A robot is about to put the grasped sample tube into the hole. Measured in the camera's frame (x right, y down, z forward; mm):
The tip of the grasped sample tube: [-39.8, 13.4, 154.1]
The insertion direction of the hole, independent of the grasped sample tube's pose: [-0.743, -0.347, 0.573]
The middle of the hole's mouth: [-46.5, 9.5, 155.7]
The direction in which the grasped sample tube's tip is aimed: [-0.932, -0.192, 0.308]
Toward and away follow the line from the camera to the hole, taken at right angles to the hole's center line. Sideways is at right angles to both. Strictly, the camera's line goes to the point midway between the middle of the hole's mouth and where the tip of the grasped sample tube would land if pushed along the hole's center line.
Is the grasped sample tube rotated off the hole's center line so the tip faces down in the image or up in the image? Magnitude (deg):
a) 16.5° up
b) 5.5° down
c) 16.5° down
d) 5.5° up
c
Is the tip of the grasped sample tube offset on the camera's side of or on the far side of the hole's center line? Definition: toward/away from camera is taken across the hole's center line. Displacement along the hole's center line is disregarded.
far side
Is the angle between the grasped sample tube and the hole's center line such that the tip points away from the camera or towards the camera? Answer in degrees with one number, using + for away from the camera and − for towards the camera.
-12.8
